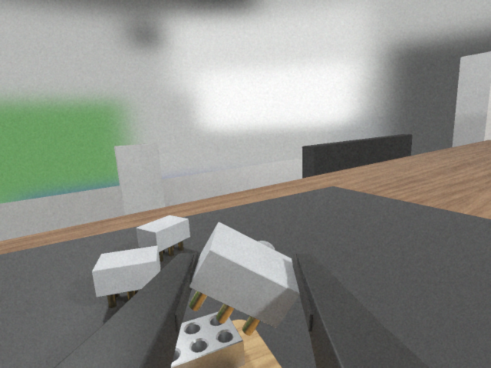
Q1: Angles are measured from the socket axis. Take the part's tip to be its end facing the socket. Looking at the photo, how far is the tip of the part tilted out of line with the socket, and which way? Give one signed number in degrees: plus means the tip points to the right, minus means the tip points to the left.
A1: -30°

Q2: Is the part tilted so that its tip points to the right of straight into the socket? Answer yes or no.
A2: no

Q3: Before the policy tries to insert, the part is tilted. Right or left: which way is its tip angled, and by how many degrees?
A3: Left, 30 degrees

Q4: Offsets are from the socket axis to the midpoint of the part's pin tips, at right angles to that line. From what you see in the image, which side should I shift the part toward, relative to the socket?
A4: The left

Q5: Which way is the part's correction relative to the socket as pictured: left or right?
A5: Left

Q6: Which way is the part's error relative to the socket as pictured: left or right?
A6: Right

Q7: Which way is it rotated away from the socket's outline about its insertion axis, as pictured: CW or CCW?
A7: CW

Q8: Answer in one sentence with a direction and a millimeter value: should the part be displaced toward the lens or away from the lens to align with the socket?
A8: It should be displaced 6 mm away from the lens.

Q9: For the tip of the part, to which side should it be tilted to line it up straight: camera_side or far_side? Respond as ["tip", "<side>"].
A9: ["tip", "camera_side"]
